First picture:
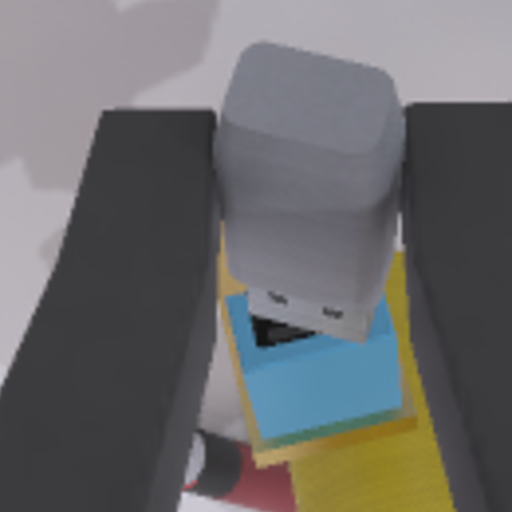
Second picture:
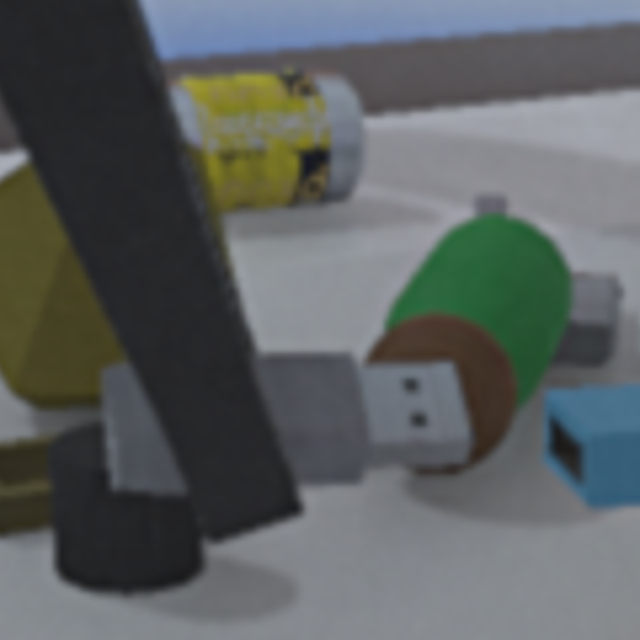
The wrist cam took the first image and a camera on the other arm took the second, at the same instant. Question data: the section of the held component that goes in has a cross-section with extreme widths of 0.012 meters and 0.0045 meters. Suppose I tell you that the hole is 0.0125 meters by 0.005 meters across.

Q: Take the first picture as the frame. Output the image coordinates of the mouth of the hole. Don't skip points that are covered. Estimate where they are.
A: (309, 315)
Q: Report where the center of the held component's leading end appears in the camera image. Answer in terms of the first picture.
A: (312, 309)
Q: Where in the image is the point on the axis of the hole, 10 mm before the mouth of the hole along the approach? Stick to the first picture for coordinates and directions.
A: (301, 276)
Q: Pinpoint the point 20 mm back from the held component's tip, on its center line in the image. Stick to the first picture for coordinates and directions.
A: (310, 216)
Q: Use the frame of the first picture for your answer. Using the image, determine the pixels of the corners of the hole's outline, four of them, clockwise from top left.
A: (247, 308), (360, 280), (371, 322), (257, 350)
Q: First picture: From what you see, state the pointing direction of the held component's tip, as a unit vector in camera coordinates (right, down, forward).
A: [0.08, 0.49, 0.87]
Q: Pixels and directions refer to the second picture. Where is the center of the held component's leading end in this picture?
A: (460, 413)
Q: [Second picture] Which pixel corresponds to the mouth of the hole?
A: (565, 449)
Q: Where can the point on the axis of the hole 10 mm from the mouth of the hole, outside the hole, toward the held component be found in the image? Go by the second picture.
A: (485, 455)
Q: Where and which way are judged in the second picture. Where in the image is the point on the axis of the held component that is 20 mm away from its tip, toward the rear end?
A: (289, 420)
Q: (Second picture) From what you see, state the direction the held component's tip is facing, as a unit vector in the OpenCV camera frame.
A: [0.97, -0.07, 0.23]
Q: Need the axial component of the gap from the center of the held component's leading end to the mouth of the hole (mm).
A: 13.2
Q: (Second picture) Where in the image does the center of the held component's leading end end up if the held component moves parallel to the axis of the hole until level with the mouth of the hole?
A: (567, 406)
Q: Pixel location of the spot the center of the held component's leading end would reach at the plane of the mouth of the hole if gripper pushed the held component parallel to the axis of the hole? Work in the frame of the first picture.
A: (321, 359)
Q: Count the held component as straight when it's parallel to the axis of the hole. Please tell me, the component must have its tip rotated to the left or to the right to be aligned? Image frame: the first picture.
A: To the right.
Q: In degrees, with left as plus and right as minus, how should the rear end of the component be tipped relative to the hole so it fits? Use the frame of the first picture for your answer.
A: +4°
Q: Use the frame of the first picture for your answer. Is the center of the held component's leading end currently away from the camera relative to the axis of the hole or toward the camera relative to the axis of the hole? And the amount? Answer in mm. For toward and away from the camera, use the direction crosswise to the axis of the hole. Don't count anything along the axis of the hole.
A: 5.3 mm toward
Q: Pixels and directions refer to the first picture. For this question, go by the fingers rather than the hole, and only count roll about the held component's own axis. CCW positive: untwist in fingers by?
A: +17°
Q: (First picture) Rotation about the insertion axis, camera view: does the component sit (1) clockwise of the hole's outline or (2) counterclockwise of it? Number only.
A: 1
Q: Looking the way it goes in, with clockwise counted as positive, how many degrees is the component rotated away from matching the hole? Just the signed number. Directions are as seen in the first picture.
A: +30
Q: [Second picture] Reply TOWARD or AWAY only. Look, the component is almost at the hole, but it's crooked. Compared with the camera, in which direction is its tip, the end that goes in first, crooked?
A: TOWARD
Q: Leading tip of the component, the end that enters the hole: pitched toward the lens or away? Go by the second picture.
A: Toward the lens
